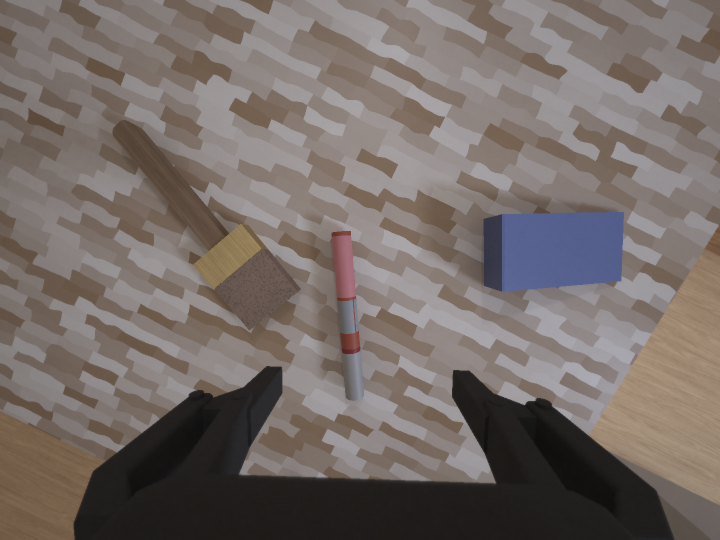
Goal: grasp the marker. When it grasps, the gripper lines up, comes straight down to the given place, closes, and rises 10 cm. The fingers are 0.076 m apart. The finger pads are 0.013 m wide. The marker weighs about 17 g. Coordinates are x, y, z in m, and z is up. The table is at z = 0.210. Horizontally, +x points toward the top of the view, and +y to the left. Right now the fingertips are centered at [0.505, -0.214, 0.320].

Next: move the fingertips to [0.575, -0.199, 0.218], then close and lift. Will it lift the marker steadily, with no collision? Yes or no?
Yes

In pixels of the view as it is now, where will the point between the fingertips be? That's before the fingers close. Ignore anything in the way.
[349, 234]

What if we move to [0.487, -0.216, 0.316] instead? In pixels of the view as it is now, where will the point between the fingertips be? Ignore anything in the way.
[371, 414]
